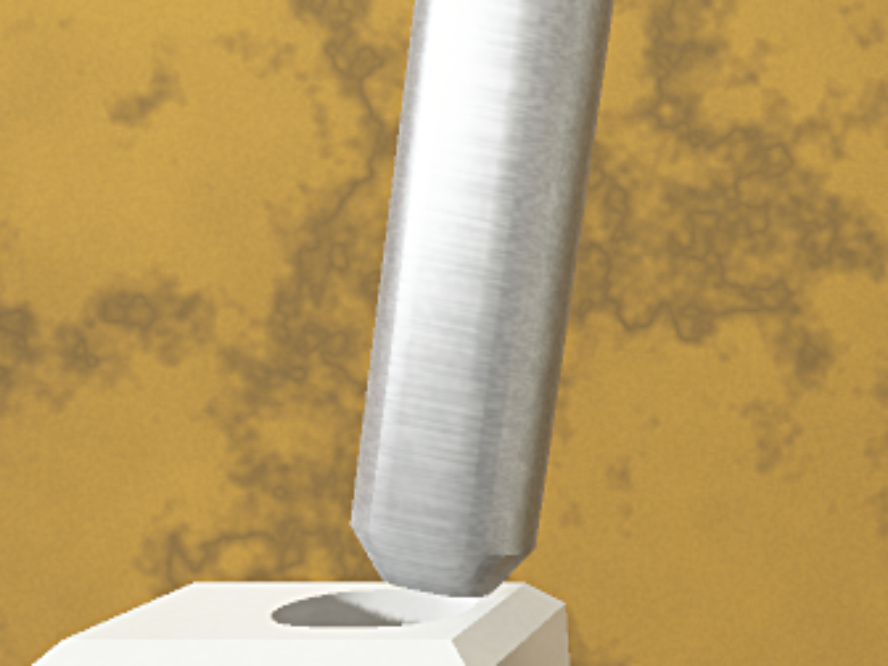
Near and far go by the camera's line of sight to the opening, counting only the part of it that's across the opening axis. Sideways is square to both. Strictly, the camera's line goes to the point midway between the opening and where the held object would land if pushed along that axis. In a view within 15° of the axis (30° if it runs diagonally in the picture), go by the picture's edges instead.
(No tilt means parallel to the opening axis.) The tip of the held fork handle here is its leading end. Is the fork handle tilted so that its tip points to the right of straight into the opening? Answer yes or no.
no

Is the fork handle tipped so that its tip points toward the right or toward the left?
Its tip points toward the left.

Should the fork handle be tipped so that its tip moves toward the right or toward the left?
Its tip should move toward the right.

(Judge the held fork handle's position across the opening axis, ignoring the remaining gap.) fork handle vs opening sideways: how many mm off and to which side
4.6 mm, right

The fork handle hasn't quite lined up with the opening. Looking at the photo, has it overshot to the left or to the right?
It has overshot to the right.

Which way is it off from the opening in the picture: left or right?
Right

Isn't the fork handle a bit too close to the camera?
Yes
